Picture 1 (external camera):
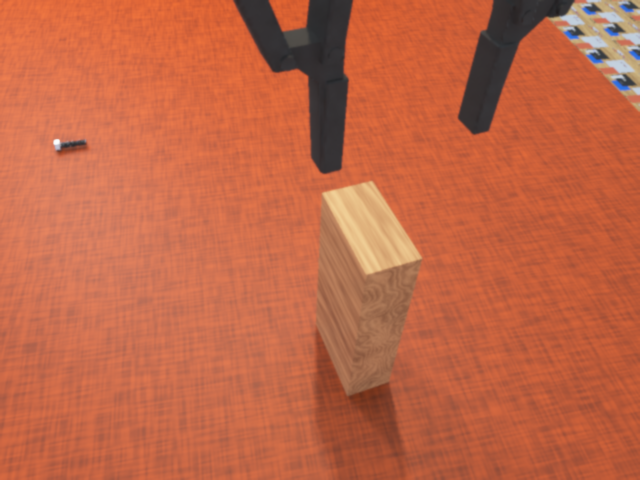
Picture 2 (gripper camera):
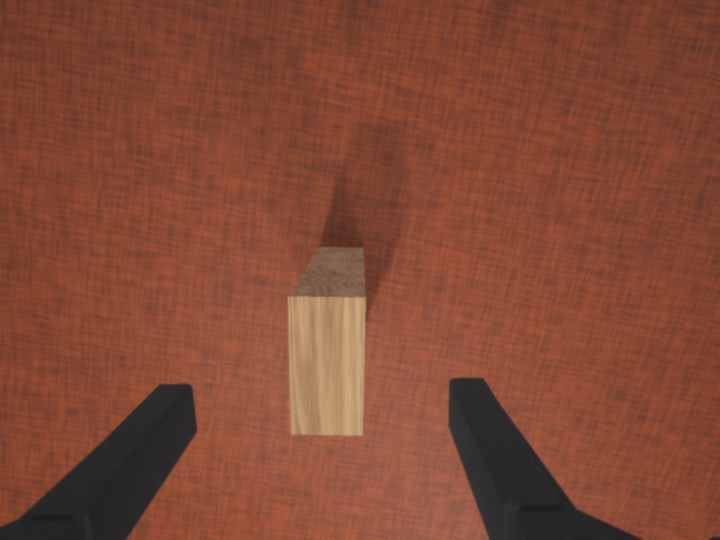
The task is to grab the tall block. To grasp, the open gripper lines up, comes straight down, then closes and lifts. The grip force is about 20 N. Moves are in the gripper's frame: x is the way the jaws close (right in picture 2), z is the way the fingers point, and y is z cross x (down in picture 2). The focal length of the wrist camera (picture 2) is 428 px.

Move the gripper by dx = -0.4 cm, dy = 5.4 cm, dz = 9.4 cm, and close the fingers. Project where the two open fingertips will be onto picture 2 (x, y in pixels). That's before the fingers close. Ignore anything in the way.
[274, 410] and [396, 407]

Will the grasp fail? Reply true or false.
false
